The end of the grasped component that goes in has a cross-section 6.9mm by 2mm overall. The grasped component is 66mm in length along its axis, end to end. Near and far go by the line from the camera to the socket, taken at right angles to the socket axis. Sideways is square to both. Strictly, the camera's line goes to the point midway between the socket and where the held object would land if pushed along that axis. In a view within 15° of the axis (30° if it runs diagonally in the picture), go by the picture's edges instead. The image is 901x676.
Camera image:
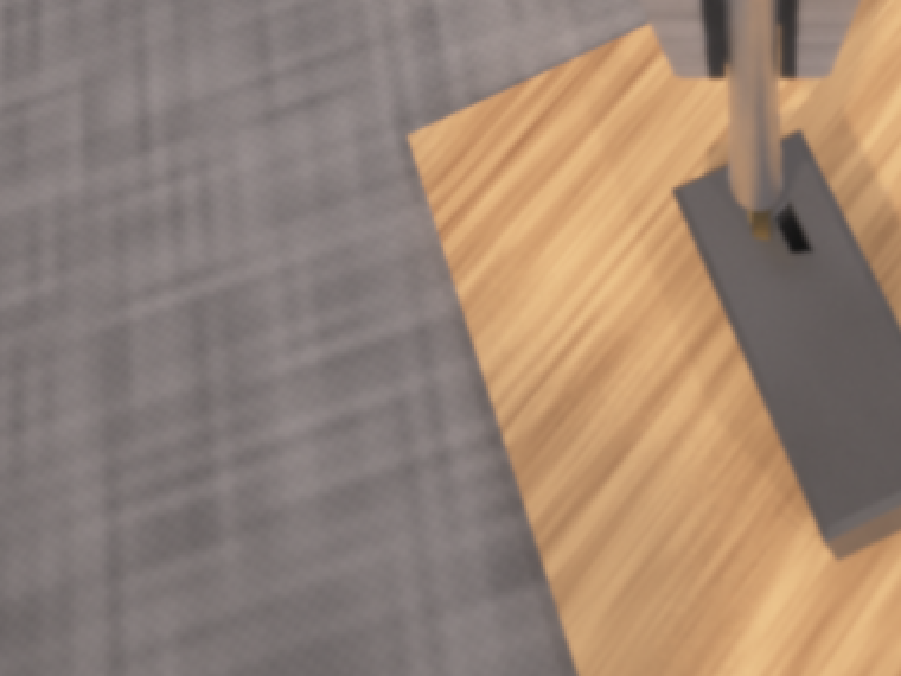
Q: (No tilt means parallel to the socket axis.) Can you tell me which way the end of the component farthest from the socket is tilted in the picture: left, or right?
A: Right
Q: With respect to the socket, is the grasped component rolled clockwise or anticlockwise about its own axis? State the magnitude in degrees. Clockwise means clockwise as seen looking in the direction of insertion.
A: clockwise, 12°
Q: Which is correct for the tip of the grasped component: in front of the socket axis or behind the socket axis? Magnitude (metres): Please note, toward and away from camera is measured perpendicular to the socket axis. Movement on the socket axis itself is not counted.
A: behind, 0.003 m
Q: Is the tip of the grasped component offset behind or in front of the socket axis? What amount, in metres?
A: behind, 0.003 m
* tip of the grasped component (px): x=756, y=219
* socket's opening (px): x=791, y=229
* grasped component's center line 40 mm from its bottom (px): x=752, y=56
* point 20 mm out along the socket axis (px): x=763, y=163
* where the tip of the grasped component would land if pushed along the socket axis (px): x=757, y=220
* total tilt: 10°
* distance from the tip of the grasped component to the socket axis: 0.005 m
